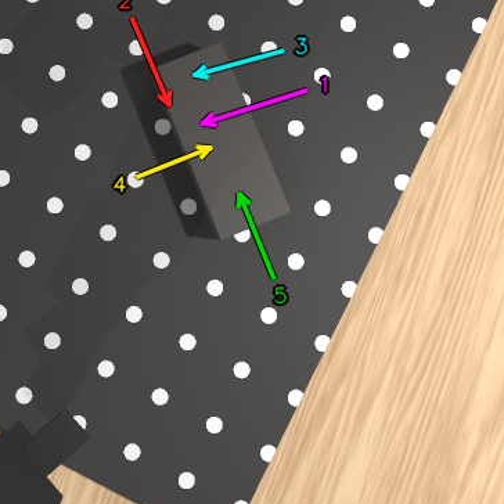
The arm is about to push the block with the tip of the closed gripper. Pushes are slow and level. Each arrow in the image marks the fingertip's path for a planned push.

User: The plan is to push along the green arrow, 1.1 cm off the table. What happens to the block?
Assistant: It slides along with almost no turn.
